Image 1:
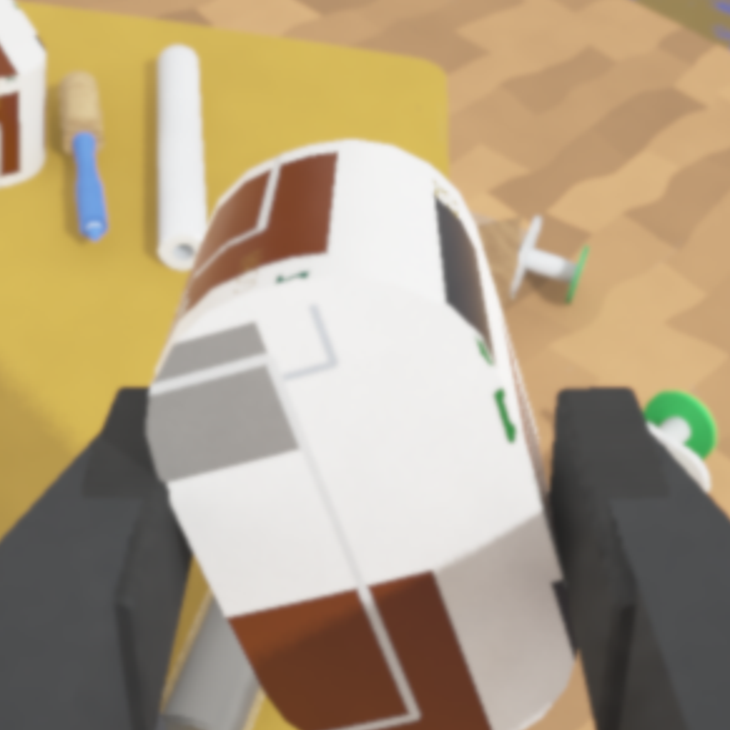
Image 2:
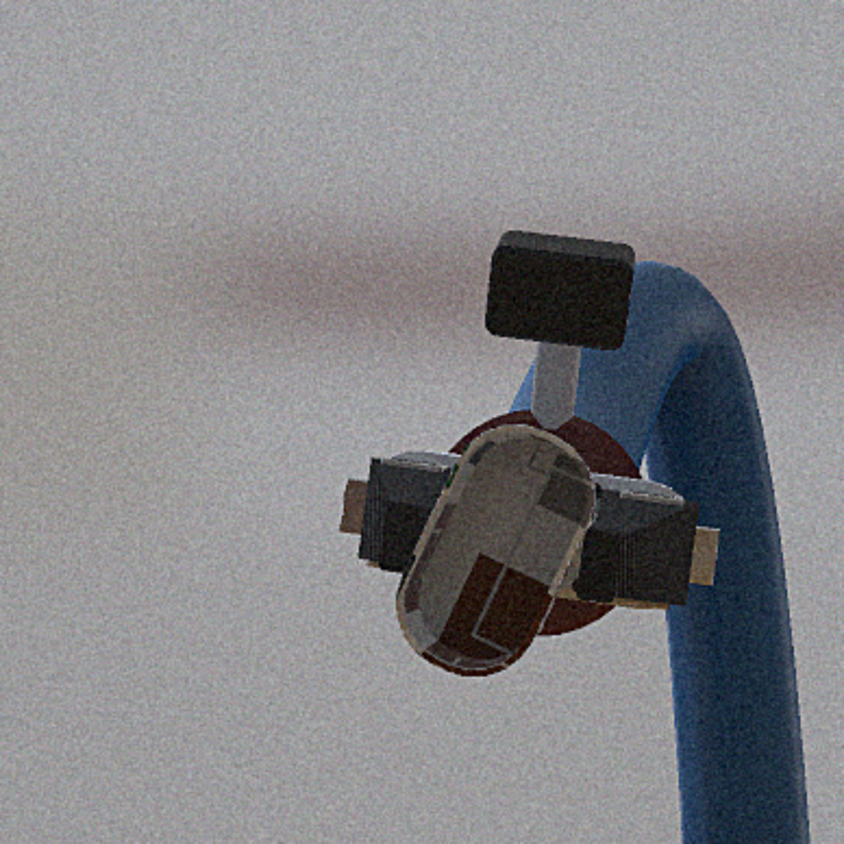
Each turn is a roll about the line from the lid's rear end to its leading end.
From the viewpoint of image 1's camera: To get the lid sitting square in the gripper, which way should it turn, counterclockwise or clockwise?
clockwise
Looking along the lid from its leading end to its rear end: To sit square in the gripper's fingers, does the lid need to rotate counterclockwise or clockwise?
counterclockwise
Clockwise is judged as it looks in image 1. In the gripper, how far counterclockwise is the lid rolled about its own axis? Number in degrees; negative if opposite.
17
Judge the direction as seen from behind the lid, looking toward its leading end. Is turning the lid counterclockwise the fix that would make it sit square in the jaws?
no
